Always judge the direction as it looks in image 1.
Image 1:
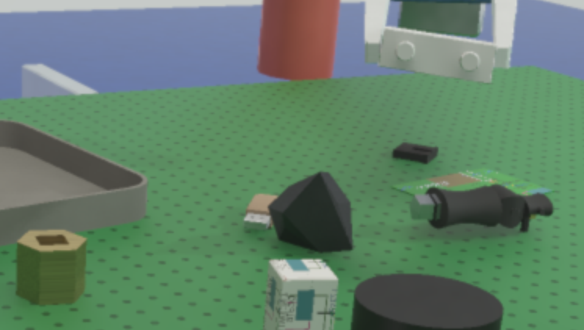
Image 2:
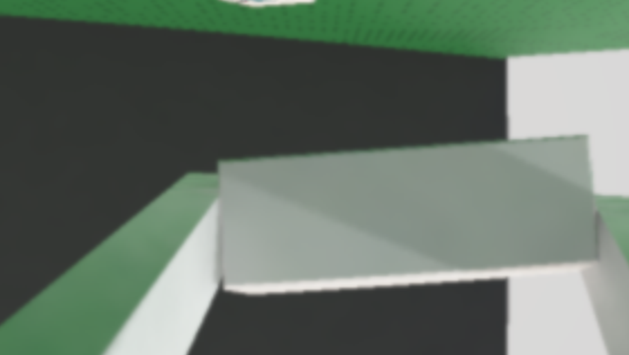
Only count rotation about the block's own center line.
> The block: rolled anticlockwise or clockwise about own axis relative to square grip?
clockwise
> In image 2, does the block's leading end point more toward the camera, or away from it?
away
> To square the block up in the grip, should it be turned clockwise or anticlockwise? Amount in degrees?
anticlockwise, 7°
